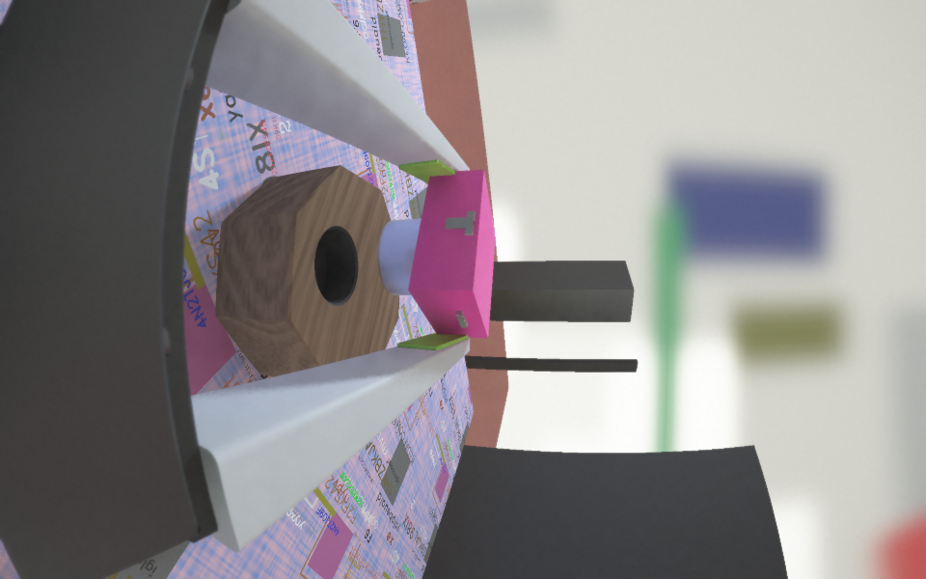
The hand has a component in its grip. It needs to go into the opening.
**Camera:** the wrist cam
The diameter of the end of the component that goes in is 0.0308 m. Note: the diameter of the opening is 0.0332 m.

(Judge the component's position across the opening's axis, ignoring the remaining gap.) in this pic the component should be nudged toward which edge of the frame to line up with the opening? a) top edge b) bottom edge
b
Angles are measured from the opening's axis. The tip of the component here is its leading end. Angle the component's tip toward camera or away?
away
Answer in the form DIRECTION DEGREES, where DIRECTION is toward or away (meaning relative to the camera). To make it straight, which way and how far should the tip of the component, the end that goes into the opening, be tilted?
away 4
